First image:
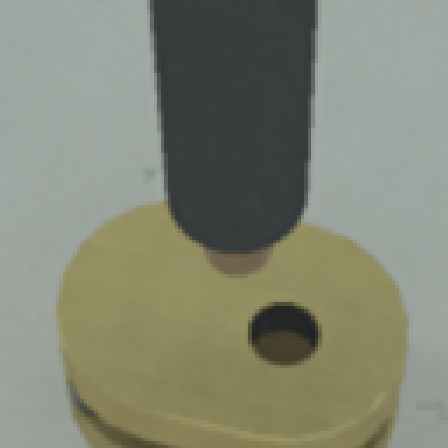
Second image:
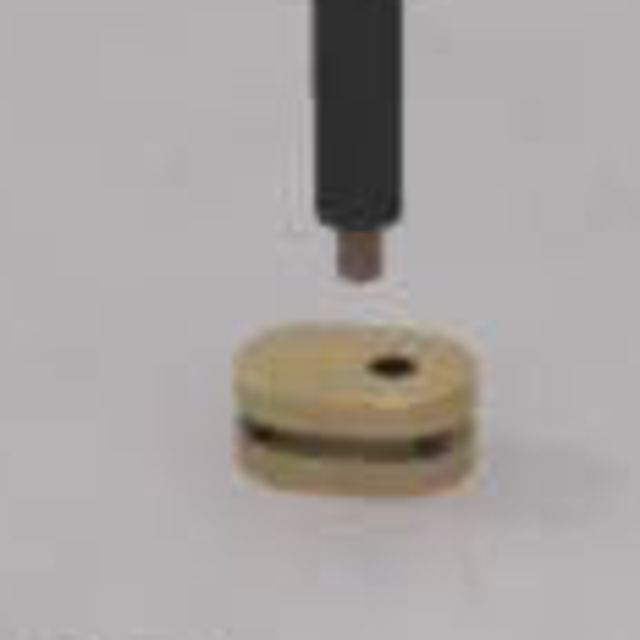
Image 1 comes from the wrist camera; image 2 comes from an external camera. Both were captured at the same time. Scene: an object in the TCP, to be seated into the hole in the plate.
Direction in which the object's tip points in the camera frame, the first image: [0.01, 0.64, 0.76]
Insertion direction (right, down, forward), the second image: [-0.01, 0.89, 0.46]
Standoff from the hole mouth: 15.6 mm
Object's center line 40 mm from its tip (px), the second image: (356, 25)
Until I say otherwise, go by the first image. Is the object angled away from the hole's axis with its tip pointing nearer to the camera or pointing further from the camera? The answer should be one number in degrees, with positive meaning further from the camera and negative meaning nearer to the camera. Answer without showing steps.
+4
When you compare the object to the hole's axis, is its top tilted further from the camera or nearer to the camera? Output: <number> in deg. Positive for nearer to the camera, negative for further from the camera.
+4
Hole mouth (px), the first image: (284, 333)
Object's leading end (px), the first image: (238, 247)
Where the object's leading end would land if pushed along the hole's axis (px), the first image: (237, 332)
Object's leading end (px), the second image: (360, 273)
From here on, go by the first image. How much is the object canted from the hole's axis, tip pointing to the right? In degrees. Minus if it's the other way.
+1
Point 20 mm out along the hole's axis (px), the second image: (392, 245)
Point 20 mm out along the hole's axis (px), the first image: (290, 221)
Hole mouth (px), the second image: (392, 367)
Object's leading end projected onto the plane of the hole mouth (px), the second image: (360, 368)
